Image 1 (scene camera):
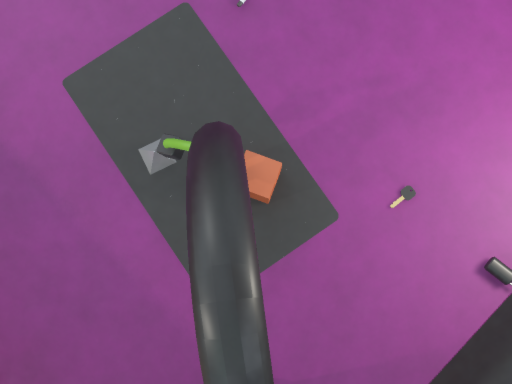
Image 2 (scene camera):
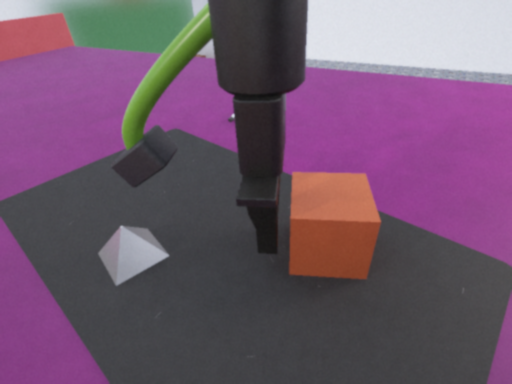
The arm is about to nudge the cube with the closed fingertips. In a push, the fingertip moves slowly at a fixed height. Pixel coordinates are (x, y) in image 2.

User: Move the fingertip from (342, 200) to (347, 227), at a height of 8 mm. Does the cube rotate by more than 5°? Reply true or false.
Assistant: true
